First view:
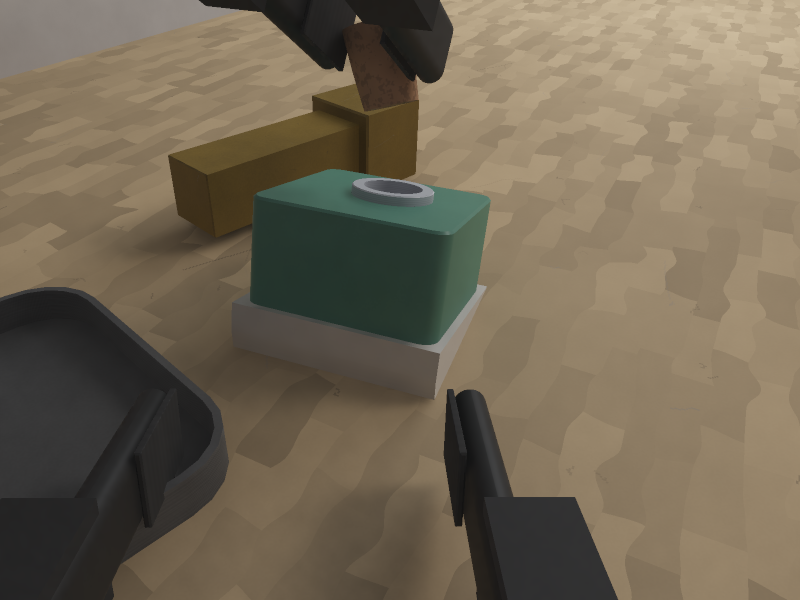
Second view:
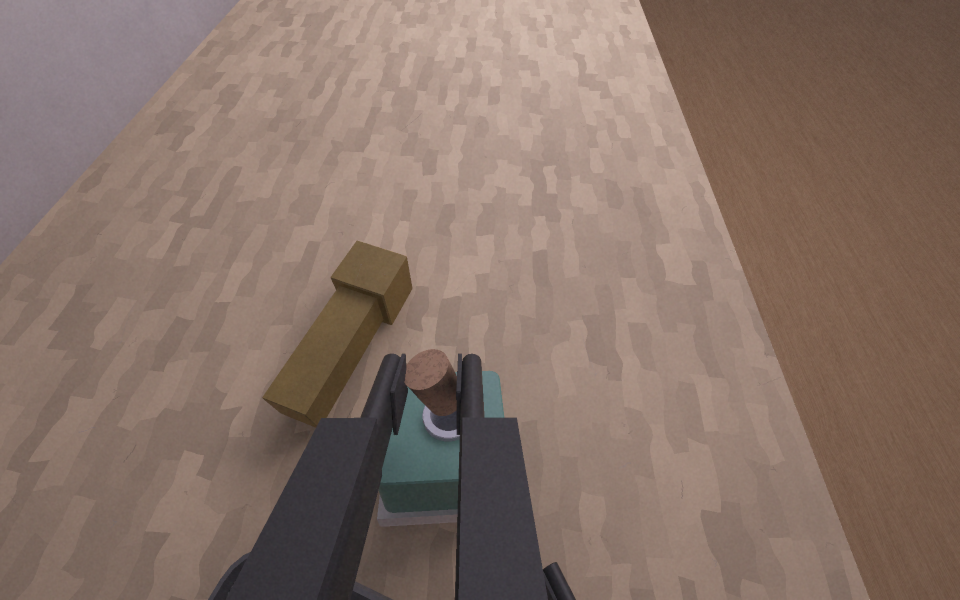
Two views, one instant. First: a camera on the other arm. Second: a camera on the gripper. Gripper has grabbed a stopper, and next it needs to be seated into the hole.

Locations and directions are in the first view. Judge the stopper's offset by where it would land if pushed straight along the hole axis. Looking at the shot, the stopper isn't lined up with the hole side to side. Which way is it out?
Left

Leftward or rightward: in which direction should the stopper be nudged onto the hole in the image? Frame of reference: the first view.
Rightward

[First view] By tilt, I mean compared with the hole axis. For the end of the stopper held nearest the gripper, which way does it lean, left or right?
left

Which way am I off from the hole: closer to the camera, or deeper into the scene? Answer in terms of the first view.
Closer to the camera.

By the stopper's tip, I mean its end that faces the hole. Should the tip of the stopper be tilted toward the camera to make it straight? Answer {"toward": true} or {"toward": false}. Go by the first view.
{"toward": false}

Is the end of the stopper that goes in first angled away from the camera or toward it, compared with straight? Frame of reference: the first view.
toward

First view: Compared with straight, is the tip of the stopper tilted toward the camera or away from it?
The tip is tilted 7° toward the camera.
